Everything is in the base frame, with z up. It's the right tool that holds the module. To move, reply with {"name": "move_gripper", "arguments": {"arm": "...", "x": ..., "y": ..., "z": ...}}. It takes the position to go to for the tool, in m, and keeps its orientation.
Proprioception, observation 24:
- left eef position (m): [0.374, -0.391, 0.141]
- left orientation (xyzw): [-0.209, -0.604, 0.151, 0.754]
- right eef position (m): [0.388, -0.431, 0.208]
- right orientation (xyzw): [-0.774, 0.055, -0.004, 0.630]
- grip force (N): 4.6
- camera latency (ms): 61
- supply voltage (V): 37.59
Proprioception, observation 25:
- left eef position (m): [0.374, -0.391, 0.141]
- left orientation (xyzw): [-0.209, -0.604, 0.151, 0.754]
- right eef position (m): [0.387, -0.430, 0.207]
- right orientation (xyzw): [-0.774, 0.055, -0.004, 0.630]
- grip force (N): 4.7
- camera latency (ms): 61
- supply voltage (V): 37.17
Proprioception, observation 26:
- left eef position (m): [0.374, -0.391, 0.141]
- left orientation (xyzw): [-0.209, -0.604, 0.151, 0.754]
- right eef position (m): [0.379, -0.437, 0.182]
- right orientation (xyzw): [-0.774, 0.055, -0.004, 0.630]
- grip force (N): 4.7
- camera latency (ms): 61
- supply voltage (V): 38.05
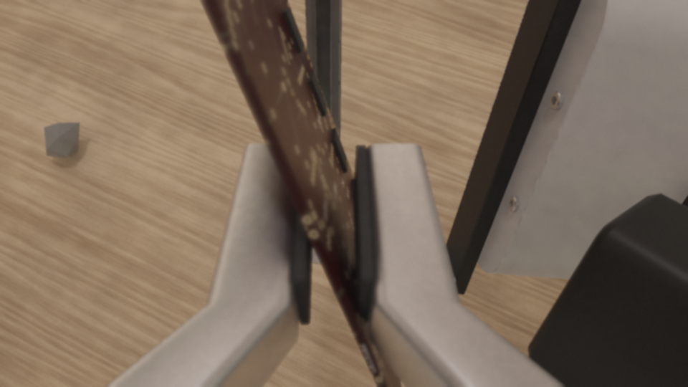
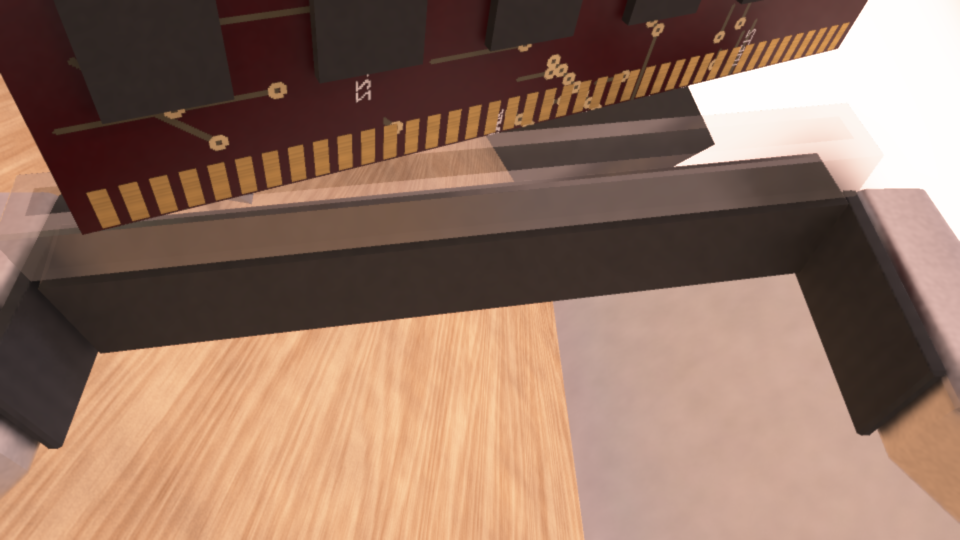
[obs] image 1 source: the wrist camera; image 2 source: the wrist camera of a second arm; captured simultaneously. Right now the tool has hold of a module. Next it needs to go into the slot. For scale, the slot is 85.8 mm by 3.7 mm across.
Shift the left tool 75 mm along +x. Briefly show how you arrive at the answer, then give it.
Now at [0.374, -0.391, 0.141]
Move by [0.075, 0.000, 0.000]
x: 0.374 + 0.075 = 0.449
y: -0.391 + 0.000 = -0.391
z: 0.141 + 0.000 = 0.141
Answer: {"name": "move_gripper", "arguments": {"arm": "left", "x": 0.449, "y": -0.391, "z": 0.141}}
